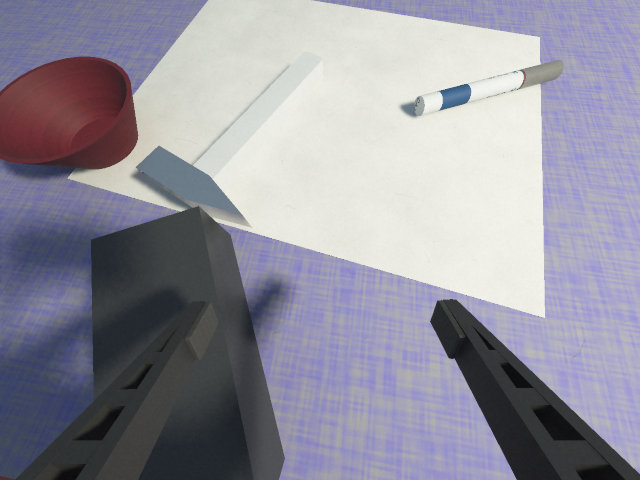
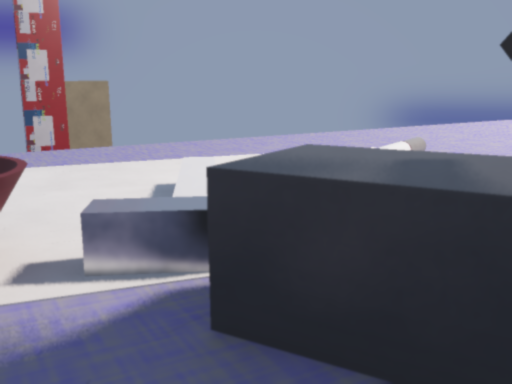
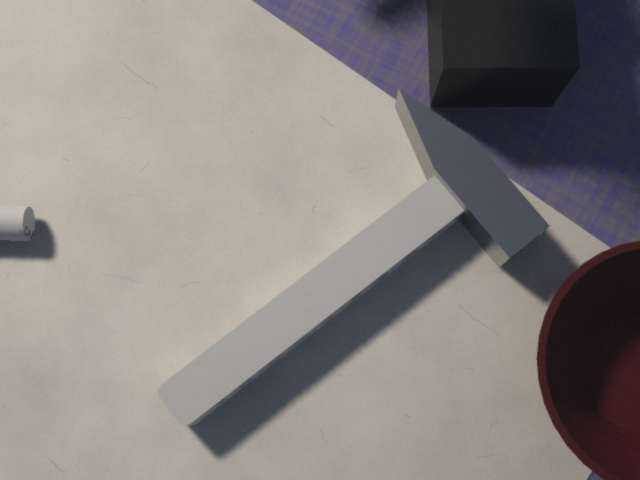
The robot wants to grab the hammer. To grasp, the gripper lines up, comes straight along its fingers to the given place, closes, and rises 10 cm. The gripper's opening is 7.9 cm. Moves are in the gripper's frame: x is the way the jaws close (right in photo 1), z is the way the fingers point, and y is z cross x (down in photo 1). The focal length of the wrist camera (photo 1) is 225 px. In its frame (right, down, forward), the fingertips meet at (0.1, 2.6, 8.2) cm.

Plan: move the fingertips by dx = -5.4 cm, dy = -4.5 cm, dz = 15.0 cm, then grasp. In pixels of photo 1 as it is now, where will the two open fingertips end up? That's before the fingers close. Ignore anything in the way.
(210, 135) and (304, 133)

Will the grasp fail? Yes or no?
No

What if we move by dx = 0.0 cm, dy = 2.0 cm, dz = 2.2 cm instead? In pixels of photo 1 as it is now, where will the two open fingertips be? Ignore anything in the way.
(243, 305) and (404, 304)

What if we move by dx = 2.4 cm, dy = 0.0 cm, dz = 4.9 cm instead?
(294, 242) and (438, 240)

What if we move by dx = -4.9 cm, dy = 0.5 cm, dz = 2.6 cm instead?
(138, 277) and (302, 276)

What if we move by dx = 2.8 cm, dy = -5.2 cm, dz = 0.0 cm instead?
(273, 163) and (599, 158)

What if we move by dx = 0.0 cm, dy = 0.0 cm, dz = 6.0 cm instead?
(256, 232) and (389, 231)

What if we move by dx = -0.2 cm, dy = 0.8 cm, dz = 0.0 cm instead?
(214, 326) and (422, 324)

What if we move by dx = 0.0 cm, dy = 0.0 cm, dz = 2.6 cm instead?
(237, 268) and (409, 267)
